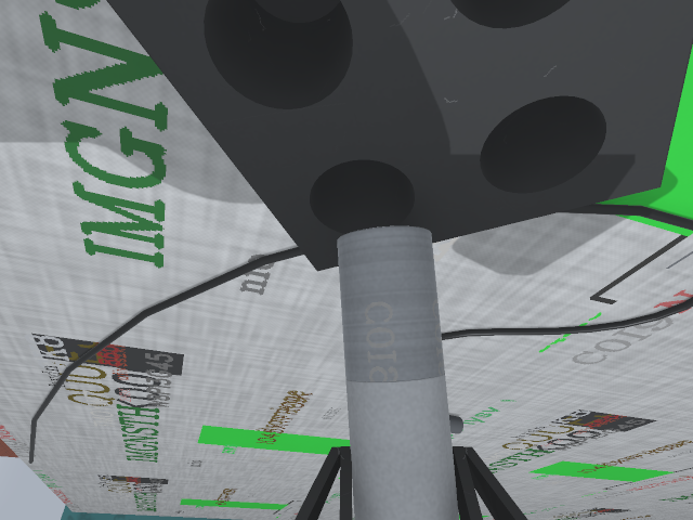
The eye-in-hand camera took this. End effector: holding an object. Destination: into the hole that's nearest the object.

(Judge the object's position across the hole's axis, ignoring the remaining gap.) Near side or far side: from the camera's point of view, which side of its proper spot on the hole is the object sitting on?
Far side
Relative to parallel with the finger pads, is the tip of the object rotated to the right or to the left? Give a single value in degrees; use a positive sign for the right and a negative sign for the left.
-4
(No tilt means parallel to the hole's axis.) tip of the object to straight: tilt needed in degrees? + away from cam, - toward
+29°
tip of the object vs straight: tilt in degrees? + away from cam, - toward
-29°
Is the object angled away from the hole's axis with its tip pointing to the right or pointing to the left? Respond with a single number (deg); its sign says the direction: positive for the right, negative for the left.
-1
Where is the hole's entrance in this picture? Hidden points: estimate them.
(362, 201)
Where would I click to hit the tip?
(383, 235)
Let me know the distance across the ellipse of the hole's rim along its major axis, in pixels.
105 px
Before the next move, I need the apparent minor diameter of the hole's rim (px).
75 px
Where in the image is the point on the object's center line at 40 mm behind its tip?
(400, 451)
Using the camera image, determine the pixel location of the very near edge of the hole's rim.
(358, 159)
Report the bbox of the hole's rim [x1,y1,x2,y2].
[309, 159, 414, 235]
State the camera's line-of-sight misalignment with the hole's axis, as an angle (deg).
45°
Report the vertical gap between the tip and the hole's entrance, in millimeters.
6 mm
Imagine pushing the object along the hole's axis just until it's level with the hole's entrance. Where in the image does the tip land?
(382, 215)
